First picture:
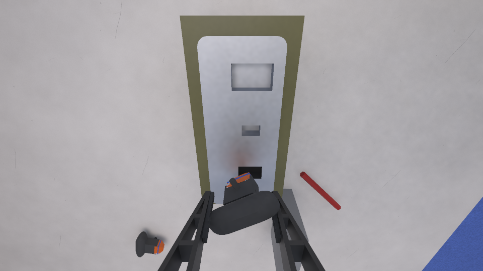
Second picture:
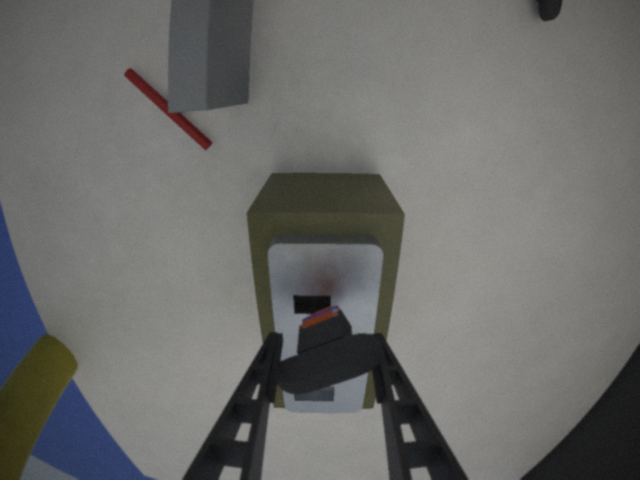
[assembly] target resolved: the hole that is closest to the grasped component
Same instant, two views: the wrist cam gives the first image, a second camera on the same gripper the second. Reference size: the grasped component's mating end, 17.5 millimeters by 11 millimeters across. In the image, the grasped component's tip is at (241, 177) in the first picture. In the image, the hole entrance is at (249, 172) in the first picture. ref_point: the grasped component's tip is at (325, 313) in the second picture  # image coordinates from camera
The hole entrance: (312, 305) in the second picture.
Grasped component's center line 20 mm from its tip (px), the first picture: (241, 197)
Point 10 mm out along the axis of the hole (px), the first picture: (250, 181)
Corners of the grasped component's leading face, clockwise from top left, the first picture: (235, 177), (244, 173), (248, 178), (238, 182)
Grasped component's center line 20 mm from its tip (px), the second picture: (325, 343)
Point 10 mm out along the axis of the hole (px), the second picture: (311, 318)
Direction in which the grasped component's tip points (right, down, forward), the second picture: [0.00, -0.45, 0.89]
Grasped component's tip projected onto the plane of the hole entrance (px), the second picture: (325, 305)
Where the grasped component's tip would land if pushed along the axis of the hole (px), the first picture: (241, 172)

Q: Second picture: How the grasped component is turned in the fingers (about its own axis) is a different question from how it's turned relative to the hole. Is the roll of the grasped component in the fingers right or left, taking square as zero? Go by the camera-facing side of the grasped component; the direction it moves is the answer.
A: Left

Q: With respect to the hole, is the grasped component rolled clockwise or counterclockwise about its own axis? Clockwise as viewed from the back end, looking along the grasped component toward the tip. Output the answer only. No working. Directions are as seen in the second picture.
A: Counterclockwise

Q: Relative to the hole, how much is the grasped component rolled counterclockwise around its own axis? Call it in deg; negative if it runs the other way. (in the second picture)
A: +28

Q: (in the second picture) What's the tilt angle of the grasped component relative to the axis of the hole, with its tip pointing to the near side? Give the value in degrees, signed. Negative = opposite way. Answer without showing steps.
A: 0

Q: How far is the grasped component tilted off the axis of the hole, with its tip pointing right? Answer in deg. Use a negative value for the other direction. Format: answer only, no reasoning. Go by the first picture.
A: 0
